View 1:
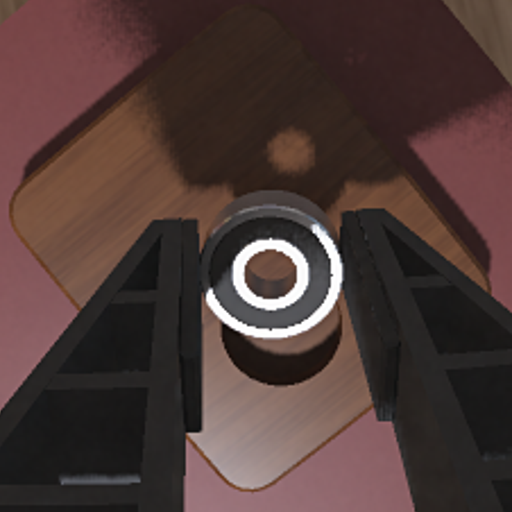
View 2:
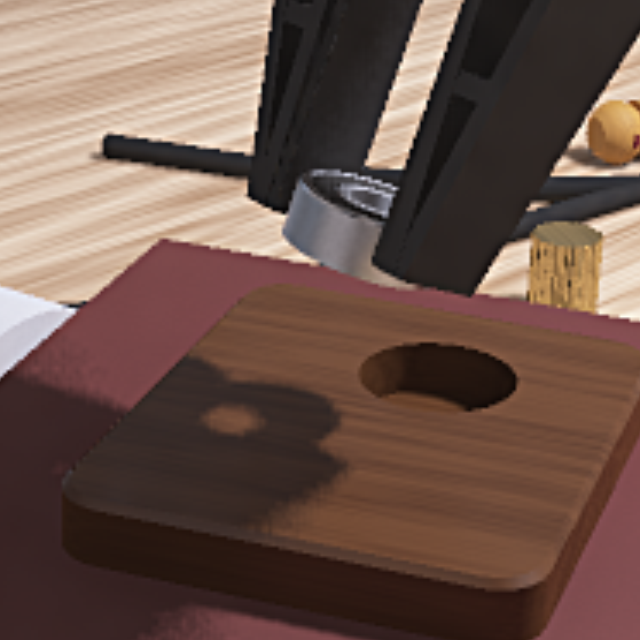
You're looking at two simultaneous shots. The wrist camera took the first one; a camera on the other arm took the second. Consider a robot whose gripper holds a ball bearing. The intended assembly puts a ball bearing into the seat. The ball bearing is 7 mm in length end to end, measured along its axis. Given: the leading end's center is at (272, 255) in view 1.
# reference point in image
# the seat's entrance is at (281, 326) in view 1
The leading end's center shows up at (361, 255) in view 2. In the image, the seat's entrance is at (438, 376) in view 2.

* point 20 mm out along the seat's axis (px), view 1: (286, 351)
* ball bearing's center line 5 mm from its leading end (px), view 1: (270, 269)
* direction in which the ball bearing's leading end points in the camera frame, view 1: [0.11, -0.30, 0.95]
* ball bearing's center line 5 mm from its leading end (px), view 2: (375, 215)
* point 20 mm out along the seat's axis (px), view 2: (448, 226)
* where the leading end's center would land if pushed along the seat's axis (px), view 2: (354, 406)
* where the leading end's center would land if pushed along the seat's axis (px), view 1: (268, 243)
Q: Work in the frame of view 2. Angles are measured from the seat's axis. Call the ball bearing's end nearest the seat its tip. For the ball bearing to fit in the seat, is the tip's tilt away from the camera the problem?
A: No
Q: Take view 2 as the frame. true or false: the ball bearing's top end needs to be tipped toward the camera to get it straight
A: true
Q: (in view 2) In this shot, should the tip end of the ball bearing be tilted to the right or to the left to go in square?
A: It should be tilted to the right.
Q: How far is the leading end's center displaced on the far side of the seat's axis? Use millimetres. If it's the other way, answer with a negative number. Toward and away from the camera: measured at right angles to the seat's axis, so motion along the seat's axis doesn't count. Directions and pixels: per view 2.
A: -9
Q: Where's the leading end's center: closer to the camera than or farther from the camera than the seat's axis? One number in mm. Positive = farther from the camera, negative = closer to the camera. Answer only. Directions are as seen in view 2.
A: -9
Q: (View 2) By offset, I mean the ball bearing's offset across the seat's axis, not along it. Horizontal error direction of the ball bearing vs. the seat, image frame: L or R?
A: L
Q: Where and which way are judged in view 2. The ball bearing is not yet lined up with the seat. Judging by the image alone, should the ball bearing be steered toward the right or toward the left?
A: Toward the right
